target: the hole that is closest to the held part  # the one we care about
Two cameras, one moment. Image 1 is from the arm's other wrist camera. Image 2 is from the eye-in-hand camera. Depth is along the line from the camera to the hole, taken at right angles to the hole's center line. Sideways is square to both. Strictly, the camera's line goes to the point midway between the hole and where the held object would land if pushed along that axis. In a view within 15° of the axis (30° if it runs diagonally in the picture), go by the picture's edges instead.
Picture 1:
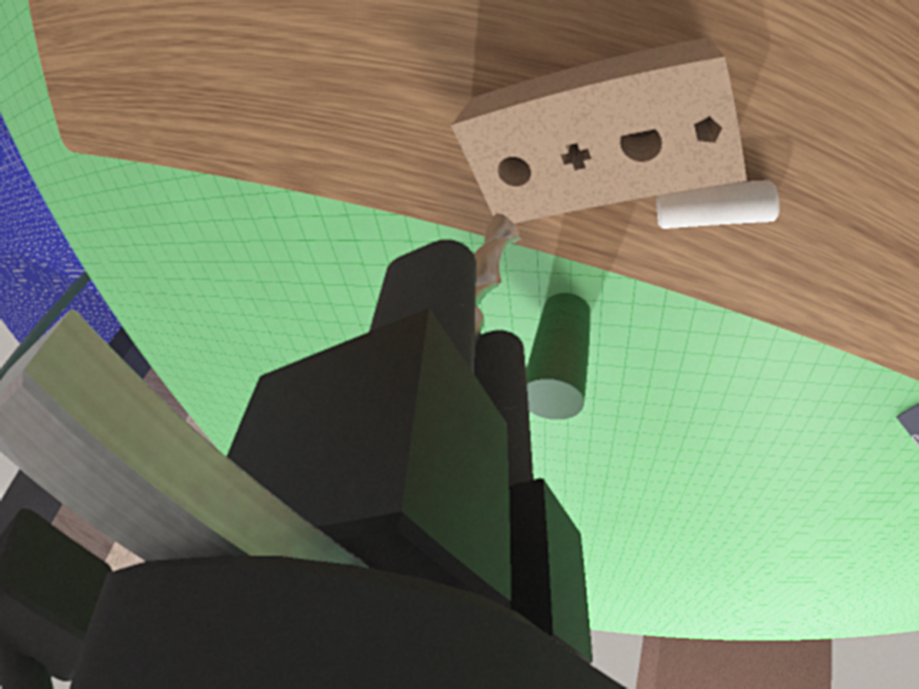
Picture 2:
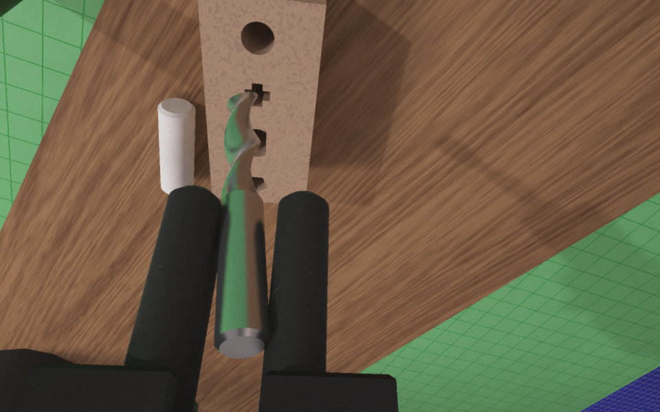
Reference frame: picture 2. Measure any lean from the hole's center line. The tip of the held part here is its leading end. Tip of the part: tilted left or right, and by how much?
Left by 8°
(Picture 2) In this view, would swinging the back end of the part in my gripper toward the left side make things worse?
No
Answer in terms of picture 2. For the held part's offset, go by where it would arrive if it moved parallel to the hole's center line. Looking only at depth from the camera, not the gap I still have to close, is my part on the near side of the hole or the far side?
It's on the far side.
